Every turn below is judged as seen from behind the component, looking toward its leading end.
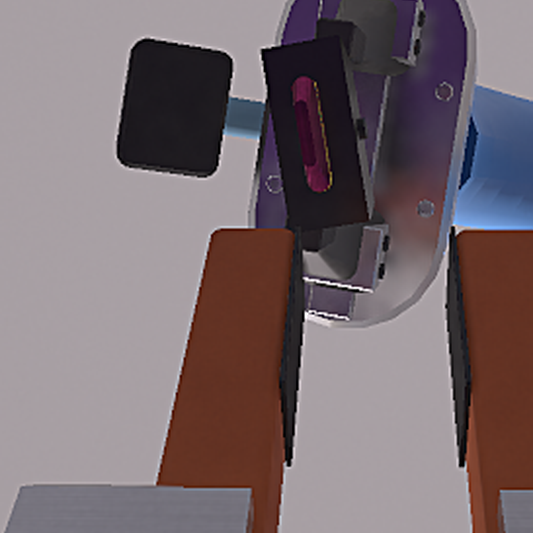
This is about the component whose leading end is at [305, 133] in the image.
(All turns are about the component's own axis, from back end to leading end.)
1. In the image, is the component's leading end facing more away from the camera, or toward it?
toward
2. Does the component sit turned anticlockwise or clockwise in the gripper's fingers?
clockwise
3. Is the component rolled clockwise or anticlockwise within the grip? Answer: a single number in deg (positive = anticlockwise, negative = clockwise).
-19
